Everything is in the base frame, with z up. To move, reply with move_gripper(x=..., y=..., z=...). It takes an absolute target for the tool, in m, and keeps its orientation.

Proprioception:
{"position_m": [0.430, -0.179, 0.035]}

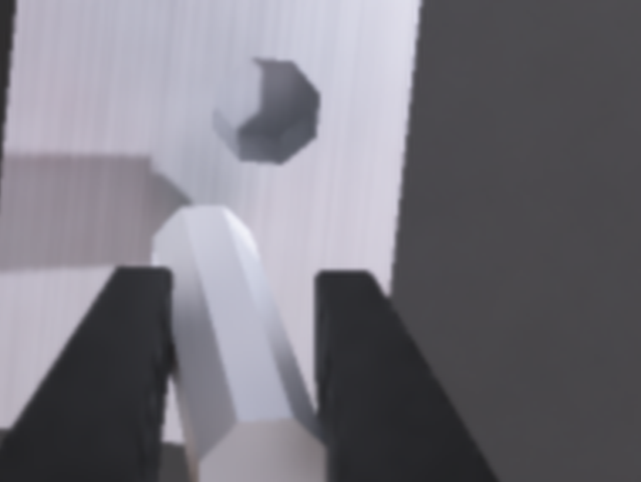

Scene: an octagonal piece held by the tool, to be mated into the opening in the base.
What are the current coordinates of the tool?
[0.430, -0.179, 0.035]
